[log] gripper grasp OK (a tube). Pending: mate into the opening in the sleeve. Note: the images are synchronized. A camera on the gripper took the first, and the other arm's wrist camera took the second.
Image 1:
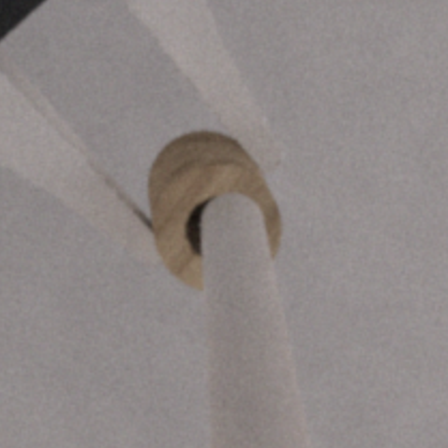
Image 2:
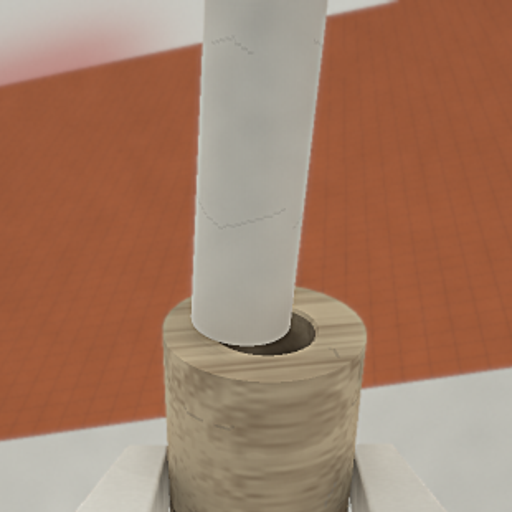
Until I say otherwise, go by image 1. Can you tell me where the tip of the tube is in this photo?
[232, 224]

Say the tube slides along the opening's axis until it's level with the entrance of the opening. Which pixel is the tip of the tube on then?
[232, 223]

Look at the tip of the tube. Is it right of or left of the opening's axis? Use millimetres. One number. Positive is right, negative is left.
2.5

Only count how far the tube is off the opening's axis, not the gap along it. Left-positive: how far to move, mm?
2.5 mm

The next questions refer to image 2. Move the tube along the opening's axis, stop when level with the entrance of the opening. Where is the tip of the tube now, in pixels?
[240, 325]

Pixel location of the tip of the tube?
[240, 319]

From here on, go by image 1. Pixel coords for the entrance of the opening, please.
[218, 230]

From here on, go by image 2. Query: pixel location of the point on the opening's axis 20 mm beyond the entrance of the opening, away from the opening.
[270, 134]

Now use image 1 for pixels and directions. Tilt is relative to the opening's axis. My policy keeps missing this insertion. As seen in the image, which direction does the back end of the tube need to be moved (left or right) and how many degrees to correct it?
Right, 4 degrees

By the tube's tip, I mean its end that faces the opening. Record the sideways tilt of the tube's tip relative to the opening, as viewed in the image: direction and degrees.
Right, 4°

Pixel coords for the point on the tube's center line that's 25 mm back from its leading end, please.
[238, 272]

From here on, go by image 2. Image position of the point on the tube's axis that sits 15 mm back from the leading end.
[251, 180]

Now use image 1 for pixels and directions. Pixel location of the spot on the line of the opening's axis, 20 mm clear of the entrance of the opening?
[229, 266]

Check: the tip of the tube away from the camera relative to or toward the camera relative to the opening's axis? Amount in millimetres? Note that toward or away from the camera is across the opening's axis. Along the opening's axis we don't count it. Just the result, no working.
Toward, 0.4 mm

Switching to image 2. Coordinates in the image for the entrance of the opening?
[264, 328]

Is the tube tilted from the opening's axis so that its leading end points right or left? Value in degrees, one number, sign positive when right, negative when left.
-3

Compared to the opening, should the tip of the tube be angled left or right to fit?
Right.
